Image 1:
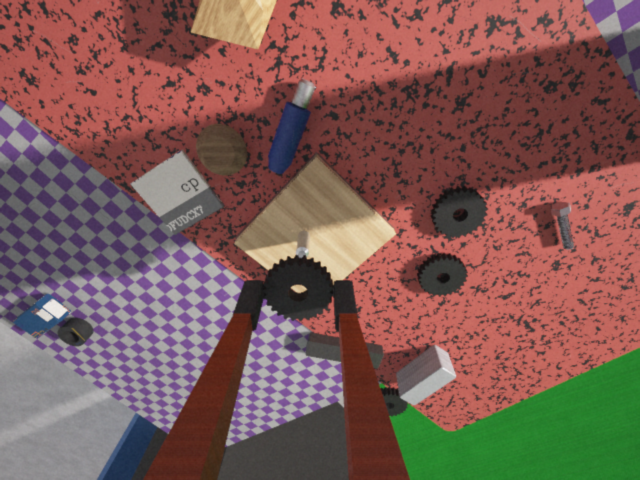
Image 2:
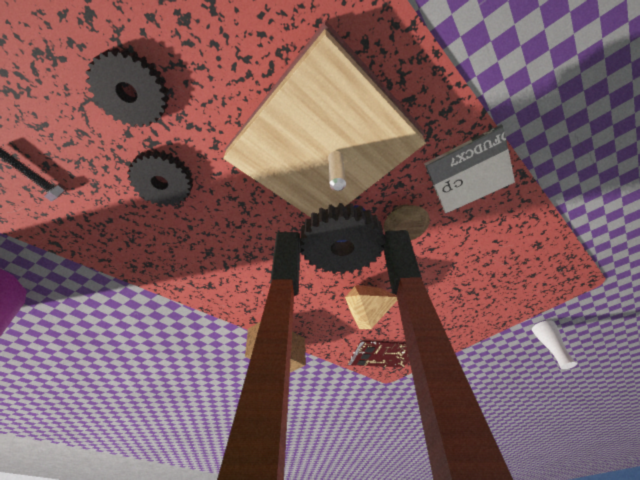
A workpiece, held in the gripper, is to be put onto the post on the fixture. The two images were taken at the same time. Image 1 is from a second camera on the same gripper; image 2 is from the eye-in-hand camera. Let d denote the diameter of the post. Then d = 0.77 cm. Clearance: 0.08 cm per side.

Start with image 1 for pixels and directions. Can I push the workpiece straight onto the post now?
Yes. It's lined up and straight, so push it straight on.
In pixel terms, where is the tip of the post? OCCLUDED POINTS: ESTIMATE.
(302, 254)
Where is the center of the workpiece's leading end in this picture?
(299, 284)
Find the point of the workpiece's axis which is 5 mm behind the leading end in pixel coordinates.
(298, 290)
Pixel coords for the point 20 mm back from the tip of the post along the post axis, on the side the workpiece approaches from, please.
(300, 272)
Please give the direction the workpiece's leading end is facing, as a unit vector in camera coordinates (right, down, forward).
[0.00, -0.43, 0.90]
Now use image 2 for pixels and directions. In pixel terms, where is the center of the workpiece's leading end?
(341, 234)
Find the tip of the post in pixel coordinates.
(338, 186)
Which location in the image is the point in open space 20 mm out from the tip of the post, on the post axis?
(340, 214)
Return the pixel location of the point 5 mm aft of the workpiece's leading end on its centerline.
(342, 243)
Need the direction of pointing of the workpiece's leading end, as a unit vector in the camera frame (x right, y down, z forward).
[-0.01, -0.72, 0.69]
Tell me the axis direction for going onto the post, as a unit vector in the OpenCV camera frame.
[-0.01, -0.72, 0.69]
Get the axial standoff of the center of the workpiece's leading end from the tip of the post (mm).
31.6 mm
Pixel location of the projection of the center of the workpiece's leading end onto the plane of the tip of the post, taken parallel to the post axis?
(337, 186)
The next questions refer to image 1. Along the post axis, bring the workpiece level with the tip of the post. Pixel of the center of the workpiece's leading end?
(302, 254)
